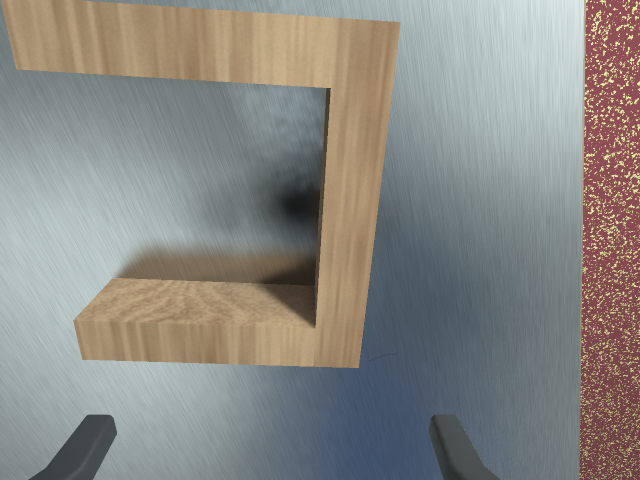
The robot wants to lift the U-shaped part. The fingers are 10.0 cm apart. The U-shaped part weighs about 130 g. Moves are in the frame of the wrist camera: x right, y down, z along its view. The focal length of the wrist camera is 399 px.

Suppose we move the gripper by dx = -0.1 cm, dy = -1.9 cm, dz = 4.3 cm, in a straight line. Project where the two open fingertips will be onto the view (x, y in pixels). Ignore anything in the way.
[164, 334] and [400, 335]

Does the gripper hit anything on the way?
Yes.

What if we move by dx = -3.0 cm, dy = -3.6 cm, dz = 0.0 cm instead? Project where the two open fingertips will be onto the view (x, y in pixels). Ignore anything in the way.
[20, 311] and [336, 313]

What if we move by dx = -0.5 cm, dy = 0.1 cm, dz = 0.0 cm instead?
[99, 428] and [414, 428]

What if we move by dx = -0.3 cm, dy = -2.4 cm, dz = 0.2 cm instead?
[108, 346] and [418, 348]

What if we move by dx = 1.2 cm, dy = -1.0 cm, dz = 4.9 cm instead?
[199, 351] and [425, 352]

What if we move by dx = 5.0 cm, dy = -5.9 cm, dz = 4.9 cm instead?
[286, 239] and [511, 242]

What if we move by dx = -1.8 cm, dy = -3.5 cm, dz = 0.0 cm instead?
[59, 313] and [374, 315]

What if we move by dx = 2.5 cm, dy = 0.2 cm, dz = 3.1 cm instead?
[218, 394] and [469, 395]

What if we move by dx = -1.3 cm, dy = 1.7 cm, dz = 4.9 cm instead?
[142, 412] and [369, 412]
